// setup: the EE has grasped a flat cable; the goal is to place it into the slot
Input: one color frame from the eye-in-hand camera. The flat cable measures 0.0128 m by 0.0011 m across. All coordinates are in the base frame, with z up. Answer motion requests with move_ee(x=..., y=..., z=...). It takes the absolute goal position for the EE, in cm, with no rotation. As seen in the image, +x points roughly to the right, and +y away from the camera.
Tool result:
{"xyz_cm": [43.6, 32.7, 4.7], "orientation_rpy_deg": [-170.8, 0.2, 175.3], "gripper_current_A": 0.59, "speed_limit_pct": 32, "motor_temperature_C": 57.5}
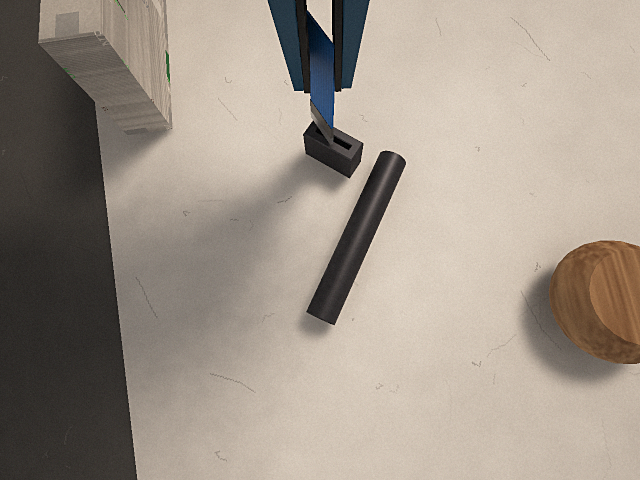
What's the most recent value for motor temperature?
57.5 C
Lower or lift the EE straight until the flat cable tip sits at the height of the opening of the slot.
move_ee(x=43.6, y=32.7, z=4.6)
